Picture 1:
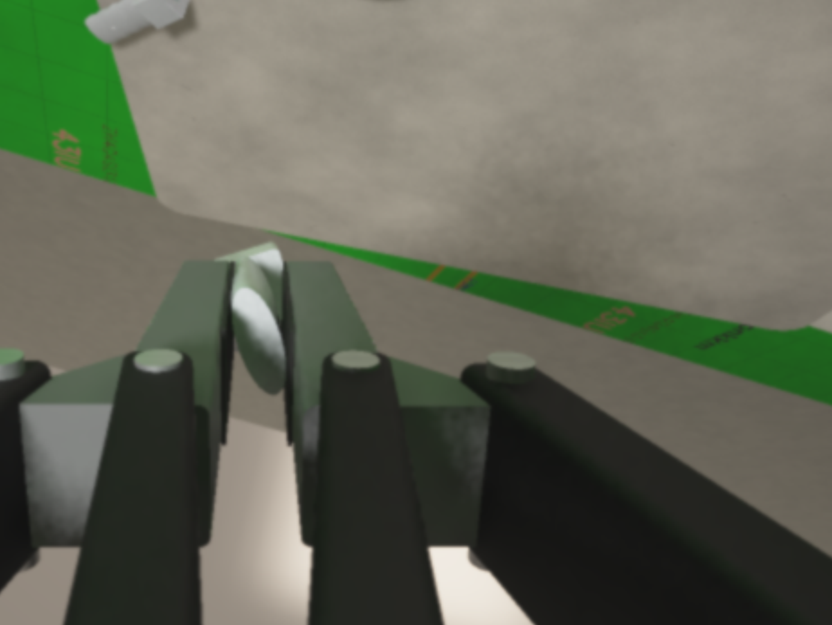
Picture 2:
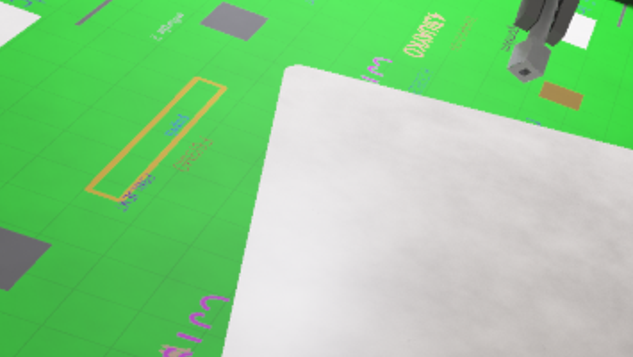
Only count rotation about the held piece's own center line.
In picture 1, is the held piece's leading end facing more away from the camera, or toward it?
Away
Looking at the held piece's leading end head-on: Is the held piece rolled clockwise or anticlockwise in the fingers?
Clockwise
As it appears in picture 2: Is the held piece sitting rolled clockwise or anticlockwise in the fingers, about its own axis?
Clockwise
